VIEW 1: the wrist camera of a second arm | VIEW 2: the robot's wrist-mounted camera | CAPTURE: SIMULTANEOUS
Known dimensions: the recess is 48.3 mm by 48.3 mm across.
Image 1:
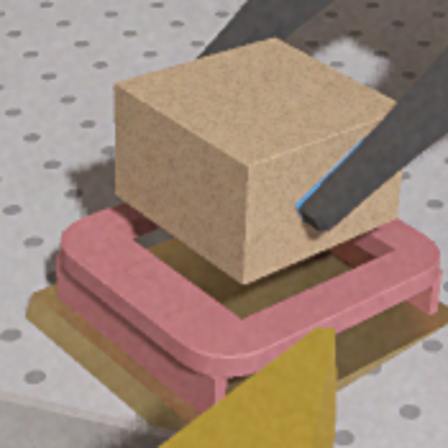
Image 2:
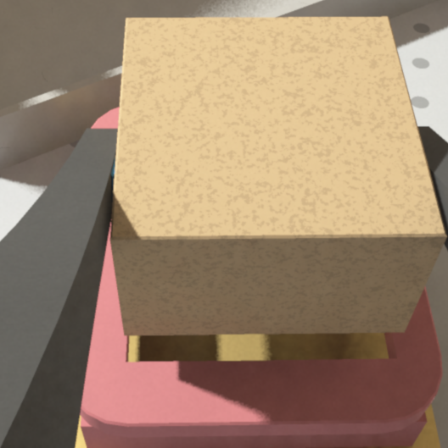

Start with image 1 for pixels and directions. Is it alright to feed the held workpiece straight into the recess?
Yes. It's lined up and straight, so guide it straight in.
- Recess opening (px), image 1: [256, 238]
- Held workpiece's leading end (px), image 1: [257, 207]
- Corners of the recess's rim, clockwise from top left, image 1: [114, 226], [267, 170], [396, 249], [241, 319]
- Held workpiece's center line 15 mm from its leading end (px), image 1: [259, 152]
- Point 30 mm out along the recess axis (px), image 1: [261, 128]
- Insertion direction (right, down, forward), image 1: [-0.10, 0.85, 0.51]
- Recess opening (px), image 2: [253, 245]
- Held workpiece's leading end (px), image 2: [255, 219]
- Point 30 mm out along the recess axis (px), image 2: [264, 148]
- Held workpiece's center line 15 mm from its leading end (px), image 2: [261, 170]
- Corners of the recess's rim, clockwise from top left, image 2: [136, 152], [357, 150], [397, 358], [125, 362]
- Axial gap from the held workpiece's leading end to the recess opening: 9 mm
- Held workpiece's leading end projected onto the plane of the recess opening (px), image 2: [253, 244]
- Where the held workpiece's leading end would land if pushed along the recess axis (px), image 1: [255, 238]
